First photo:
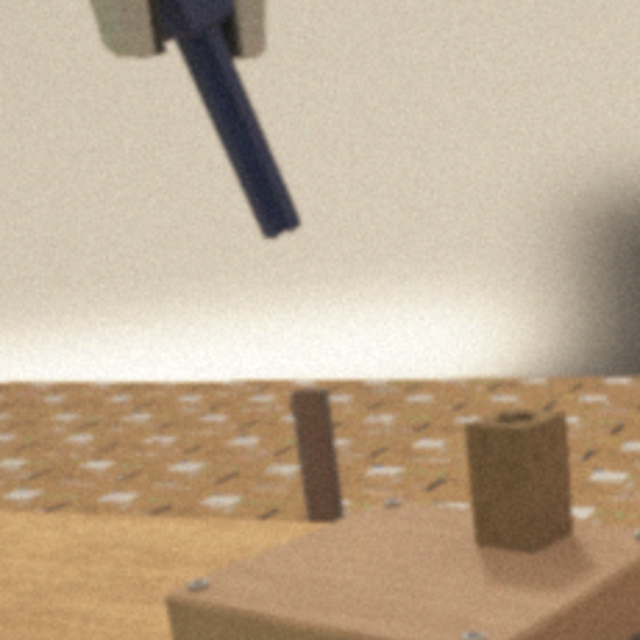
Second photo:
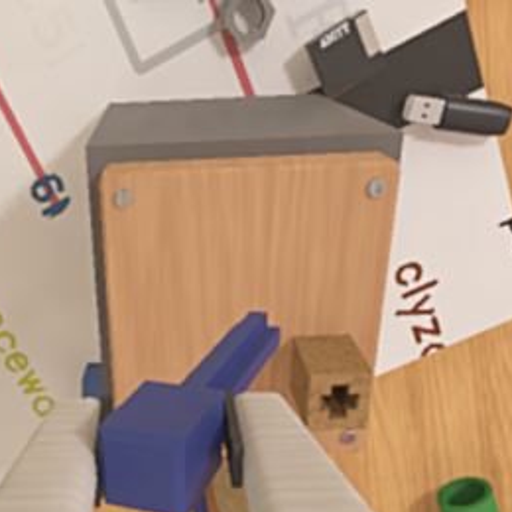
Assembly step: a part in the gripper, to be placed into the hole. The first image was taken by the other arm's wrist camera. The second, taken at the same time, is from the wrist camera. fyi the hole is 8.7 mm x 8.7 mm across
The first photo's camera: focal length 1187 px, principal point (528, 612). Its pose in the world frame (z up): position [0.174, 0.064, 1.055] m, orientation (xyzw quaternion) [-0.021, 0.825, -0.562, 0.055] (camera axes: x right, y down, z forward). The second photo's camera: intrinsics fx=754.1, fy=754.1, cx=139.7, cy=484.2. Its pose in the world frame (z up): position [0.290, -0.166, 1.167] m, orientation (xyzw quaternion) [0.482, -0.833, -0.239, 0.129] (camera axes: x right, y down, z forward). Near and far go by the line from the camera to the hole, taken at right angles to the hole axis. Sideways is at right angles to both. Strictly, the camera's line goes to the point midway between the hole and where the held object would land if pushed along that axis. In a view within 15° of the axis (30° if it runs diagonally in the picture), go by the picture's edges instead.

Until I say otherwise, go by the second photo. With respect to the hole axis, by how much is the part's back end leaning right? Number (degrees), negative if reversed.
-20
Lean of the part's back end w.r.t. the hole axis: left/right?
Left
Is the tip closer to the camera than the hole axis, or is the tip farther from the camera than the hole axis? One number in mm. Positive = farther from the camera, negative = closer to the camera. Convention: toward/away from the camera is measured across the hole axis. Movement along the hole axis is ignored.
-39
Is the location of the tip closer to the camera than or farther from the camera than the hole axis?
Closer
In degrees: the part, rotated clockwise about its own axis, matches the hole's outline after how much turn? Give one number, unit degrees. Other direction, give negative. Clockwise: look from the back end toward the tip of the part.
0
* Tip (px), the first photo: (283, 230)
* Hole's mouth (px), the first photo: (515, 417)
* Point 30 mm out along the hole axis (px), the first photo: (504, 259)
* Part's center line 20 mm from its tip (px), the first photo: (235, 122)
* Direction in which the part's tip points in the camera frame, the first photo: [0.28, 0.74, 0.62]
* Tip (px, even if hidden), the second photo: (258, 332)
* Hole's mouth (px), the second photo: (339, 402)
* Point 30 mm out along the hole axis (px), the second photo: (370, 467)
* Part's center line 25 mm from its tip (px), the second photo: (212, 388)
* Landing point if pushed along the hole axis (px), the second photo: (237, 269)
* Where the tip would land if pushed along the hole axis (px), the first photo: (310, 434)
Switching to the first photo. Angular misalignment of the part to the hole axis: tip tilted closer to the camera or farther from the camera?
Farther
